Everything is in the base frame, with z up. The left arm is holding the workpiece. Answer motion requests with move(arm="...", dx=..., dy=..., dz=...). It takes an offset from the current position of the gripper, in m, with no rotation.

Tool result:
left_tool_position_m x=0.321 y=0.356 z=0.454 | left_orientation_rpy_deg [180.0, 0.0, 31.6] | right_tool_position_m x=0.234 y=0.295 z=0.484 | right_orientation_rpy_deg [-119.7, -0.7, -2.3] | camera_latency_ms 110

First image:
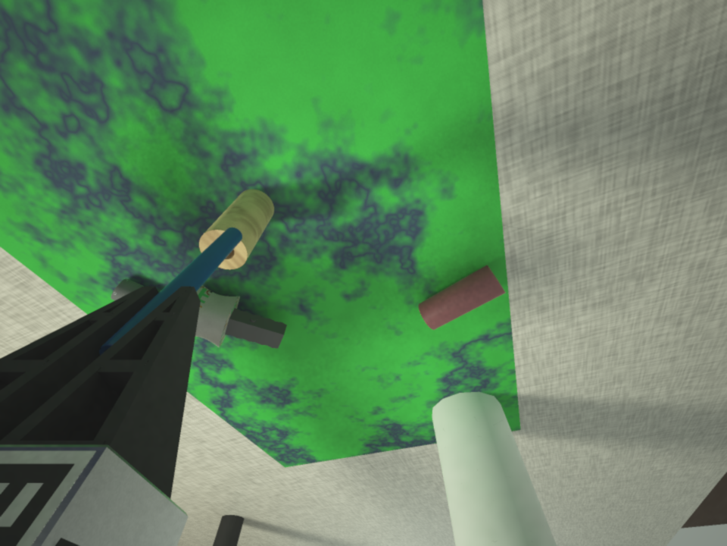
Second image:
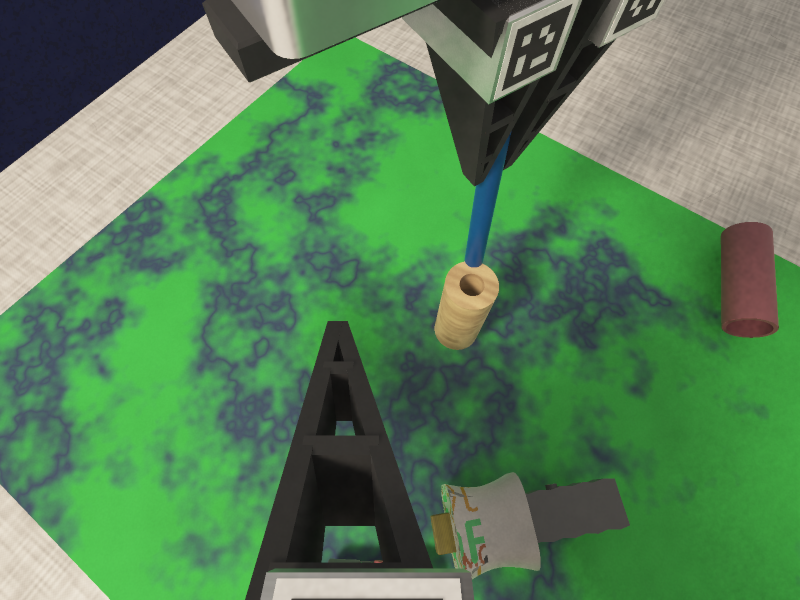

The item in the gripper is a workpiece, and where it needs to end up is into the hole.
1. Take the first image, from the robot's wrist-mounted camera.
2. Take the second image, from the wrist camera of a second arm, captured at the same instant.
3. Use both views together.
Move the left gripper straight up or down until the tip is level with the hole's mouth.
move(arm="left", dx=0.000, dy=0.000, dz=-0.001)
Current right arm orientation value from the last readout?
[-119.7, -0.7, -2.3]
